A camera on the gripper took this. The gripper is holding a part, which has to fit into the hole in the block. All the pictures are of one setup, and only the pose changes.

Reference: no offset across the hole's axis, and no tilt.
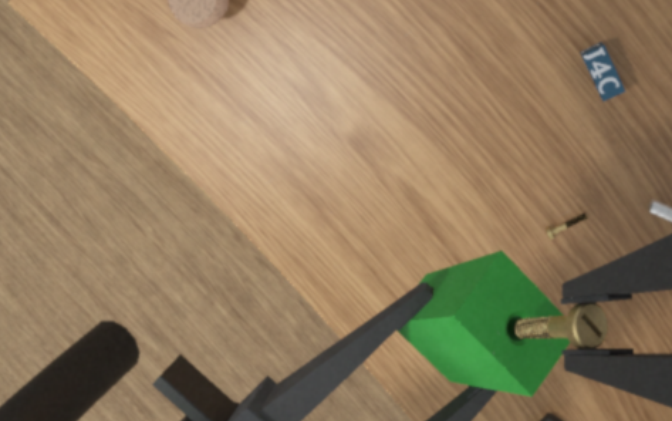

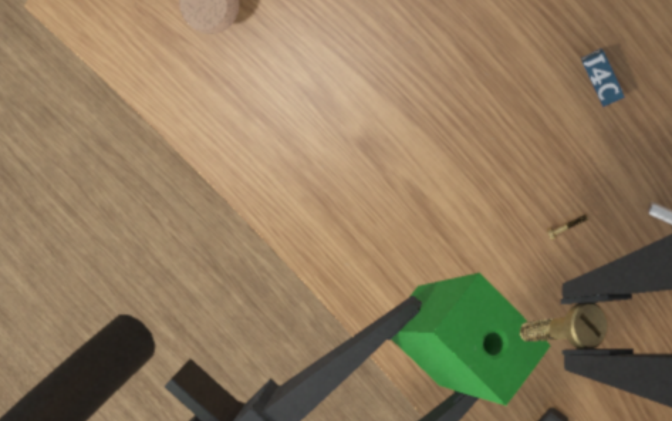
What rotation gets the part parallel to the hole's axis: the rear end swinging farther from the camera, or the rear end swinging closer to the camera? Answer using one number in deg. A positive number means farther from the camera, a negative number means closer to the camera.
2
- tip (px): (528, 331)
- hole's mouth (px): (494, 343)
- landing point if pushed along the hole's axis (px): (499, 330)

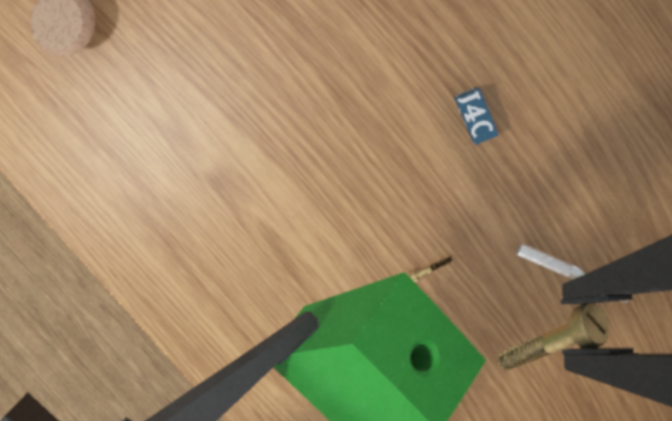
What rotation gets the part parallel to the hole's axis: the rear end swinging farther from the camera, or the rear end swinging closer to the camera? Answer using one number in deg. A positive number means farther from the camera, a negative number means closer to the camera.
0
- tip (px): (505, 361)
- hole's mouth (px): (424, 357)
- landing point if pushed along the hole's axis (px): (503, 361)

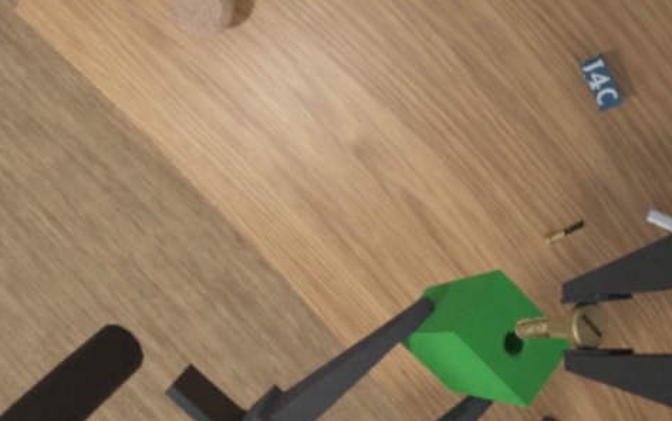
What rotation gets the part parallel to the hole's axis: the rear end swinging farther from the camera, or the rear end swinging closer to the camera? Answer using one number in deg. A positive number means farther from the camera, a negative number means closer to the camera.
0
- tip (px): (522, 328)
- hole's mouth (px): (515, 343)
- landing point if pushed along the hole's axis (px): (504, 329)

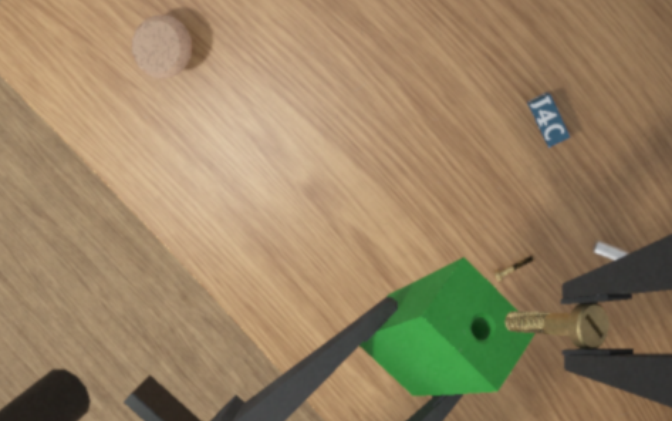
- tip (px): (512, 321)
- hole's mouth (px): (482, 328)
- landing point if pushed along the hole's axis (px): (481, 329)
